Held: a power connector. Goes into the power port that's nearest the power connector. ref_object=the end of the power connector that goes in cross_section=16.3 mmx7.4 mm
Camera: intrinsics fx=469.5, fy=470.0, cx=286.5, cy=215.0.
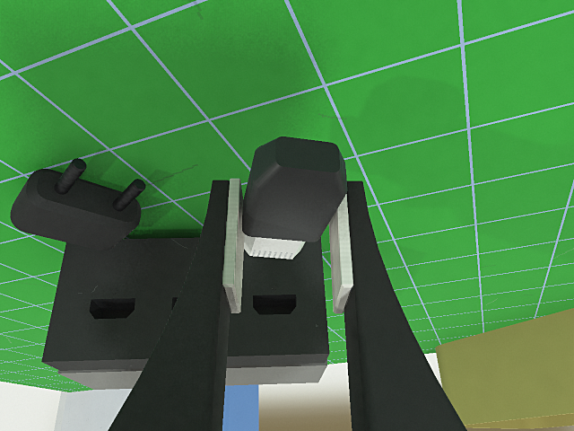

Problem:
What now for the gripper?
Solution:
Swing the power connector's tail end 10.0° left, pivoting on its tip. Shift the power connector 1 mm right and 2 mm away from the camera. Then guide it straight in.
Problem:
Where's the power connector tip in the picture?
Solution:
[271, 245]
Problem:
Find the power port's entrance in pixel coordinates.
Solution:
[274, 304]
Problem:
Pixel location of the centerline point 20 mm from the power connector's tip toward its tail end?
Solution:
[285, 209]
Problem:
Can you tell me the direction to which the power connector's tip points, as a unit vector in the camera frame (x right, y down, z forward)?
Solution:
[-0.20, 0.47, 0.86]
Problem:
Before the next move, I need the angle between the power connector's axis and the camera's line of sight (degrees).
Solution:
26.9
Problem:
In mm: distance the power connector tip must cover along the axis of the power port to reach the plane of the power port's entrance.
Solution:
58 mm
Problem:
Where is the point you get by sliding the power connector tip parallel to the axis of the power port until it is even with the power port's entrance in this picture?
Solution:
[271, 309]
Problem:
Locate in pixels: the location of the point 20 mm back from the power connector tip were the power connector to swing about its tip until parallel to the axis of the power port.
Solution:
[270, 209]
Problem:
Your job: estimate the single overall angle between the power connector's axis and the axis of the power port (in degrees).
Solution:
10.0
